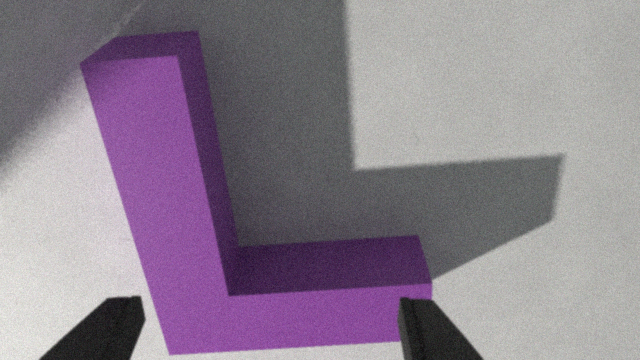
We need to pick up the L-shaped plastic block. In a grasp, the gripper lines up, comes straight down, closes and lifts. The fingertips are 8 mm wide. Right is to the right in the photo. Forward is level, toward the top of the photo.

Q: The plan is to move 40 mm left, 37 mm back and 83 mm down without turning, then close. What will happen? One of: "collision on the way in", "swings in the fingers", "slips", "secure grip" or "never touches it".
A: secure grip

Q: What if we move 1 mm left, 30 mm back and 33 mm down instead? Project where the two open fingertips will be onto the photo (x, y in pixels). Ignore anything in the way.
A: (186, 306) and (374, 307)

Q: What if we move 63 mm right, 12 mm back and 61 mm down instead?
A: (380, 210) and (551, 211)

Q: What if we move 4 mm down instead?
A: (148, 296) and (396, 298)
